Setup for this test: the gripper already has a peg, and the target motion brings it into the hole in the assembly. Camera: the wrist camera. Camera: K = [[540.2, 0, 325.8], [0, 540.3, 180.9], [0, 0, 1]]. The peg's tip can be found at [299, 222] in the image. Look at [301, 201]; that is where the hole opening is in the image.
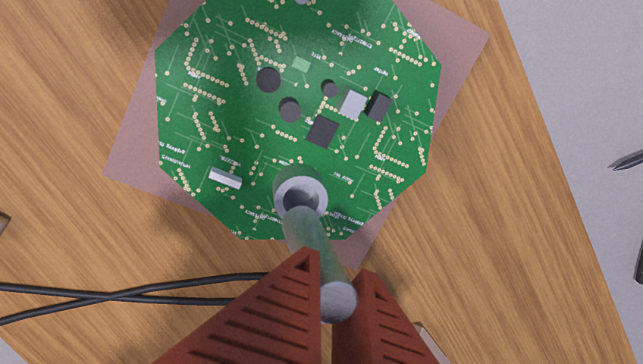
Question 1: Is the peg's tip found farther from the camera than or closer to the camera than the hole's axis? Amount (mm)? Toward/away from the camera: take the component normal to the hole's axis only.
Farther, 2.9 mm

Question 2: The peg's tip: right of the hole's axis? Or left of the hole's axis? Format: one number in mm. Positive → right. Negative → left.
-1.8

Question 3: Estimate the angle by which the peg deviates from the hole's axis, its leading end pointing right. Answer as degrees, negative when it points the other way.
-5
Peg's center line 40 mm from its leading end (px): [329, 292]
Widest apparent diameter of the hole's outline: 37 px
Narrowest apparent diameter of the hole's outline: 33 px
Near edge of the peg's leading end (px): [296, 207]
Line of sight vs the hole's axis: 24°
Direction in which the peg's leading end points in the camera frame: [-0.22, -0.35, 0.91]
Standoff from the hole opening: 8.6 mm
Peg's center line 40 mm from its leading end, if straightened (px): [314, 295]
